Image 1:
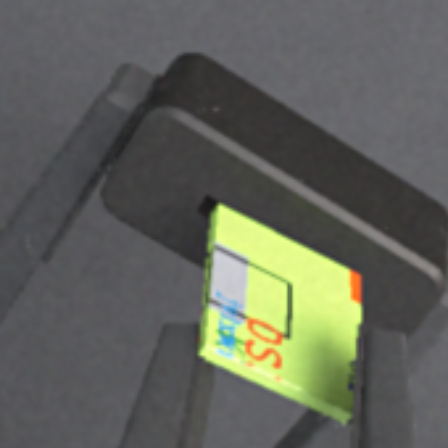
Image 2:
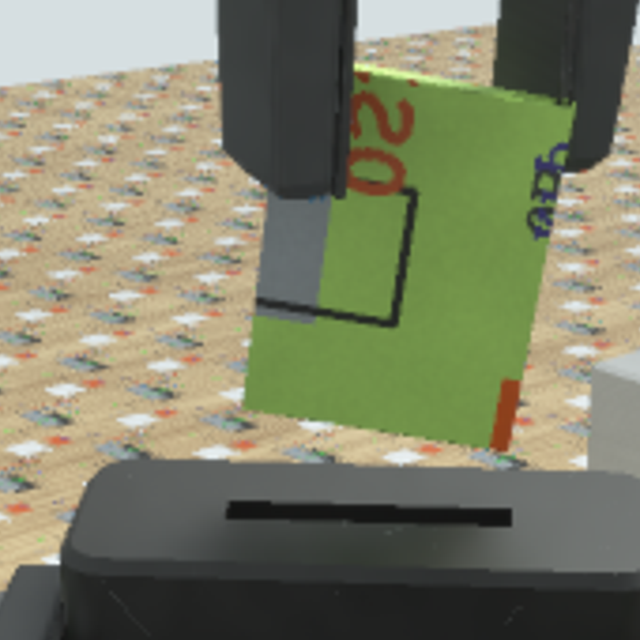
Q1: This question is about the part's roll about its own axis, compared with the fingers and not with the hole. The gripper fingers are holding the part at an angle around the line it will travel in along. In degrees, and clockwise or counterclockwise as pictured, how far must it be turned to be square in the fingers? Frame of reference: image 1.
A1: 31.7 degrees, counterclockwise
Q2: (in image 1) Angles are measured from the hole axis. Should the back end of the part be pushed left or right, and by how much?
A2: Left, 7.6°
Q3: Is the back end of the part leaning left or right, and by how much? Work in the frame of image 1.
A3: Right, 7.6°
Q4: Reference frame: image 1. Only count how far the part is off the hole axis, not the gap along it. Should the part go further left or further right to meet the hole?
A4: left
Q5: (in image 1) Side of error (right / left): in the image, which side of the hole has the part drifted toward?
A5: Right
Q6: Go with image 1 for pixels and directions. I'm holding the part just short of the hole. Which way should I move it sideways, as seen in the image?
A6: Left.
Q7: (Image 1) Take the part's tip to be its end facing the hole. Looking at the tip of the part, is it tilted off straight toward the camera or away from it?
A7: Toward
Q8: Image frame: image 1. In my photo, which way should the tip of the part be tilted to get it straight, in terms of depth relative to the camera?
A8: Away from the camera
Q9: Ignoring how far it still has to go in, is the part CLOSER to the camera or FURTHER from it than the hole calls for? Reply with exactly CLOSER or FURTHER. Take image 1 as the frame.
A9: CLOSER
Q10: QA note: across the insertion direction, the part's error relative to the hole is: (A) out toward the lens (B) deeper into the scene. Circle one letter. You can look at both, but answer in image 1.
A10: A
